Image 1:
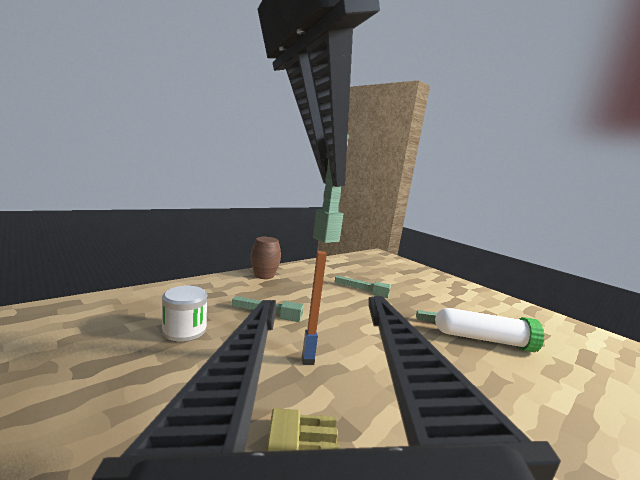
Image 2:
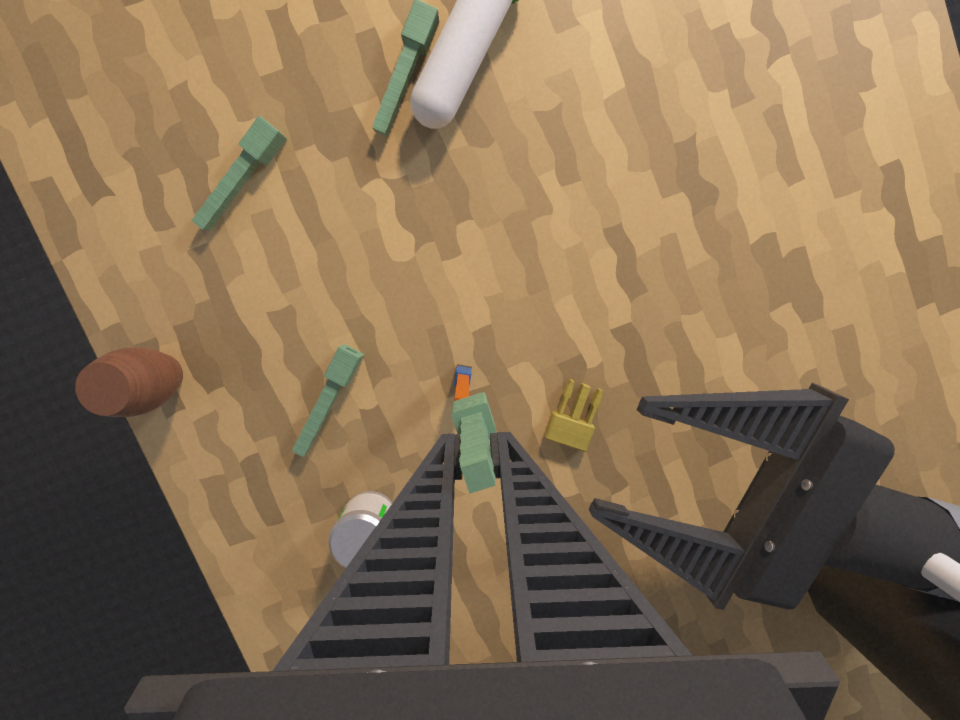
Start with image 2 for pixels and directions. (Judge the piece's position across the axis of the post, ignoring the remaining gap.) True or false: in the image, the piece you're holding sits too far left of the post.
False

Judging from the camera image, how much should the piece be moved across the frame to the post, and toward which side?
5.4 mm toward the left

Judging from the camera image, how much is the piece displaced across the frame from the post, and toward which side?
5.4 mm toward the right

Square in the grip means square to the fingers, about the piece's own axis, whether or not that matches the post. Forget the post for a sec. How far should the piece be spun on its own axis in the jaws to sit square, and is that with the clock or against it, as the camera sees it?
16 degrees with the clock

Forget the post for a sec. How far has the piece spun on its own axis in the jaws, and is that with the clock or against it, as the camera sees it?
16 degrees against the clock

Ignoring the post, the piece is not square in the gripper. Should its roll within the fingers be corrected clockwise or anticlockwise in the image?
Clockwise

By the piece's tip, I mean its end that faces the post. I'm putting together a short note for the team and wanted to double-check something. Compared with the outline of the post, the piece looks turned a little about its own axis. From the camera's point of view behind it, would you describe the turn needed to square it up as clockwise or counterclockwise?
Clockwise

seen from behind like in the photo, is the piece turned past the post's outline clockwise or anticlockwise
anticlockwise
